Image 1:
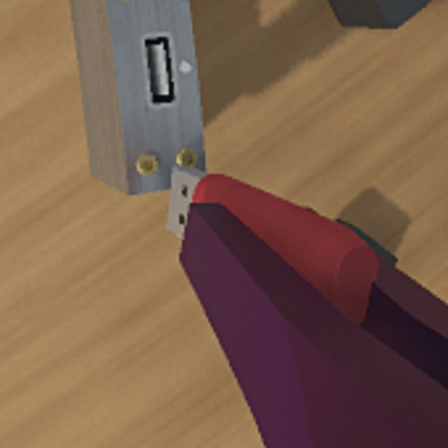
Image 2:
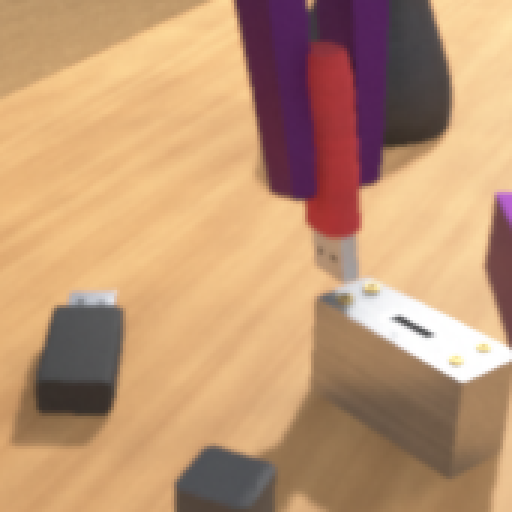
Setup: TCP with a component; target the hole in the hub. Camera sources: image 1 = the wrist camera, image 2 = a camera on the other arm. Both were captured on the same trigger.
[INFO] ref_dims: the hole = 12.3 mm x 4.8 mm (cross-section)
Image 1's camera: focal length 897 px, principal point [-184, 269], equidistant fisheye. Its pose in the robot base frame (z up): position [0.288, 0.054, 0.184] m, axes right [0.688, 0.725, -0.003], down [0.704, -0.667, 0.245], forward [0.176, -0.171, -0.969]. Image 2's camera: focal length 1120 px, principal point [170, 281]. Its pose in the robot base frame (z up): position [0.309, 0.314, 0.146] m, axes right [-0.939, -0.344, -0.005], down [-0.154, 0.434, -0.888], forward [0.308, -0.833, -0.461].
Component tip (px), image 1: [179, 198]
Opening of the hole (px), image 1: [160, 70]
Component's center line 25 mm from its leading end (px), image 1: [250, 233]
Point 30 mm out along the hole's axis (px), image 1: [229, 77]
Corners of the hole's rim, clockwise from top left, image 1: [144, 38], [168, 36], [175, 101], [152, 104]
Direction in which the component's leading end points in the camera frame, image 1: [-0.11, -0.30, 0.95]
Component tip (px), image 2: [337, 273]
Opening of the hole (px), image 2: [412, 327]
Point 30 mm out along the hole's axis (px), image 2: [426, 199]
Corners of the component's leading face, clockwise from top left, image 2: [314, 267], [331, 261], [360, 279], [343, 285]
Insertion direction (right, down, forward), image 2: [0.01, 0.89, 0.46]
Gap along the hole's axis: 3 mm
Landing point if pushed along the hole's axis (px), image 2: [336, 286]
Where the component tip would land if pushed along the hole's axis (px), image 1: [172, 195]

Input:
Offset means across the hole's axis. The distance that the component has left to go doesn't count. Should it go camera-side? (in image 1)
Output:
Yes.

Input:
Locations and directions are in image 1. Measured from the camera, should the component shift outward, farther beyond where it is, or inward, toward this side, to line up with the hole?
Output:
Inward

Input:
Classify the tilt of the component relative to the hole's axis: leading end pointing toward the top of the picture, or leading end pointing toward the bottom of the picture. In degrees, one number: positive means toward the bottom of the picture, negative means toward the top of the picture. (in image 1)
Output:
-2

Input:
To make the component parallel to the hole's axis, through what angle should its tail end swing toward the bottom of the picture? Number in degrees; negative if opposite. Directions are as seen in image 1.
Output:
-2

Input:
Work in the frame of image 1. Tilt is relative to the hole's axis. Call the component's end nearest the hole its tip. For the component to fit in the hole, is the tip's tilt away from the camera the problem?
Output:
No

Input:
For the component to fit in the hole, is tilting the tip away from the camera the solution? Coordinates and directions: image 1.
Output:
Yes

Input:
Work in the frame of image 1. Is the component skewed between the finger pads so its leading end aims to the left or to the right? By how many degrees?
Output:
6° left

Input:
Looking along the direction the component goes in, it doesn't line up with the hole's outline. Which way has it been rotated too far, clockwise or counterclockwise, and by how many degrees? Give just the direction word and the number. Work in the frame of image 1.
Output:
clockwise 10

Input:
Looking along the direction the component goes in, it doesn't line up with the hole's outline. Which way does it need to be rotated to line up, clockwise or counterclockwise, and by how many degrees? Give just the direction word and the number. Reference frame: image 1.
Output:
counterclockwise 10

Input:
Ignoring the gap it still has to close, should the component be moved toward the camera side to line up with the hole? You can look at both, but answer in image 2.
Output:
Yes

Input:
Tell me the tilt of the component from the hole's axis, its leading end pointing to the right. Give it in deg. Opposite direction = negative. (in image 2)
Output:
+7

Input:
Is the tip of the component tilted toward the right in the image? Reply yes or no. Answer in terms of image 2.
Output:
yes
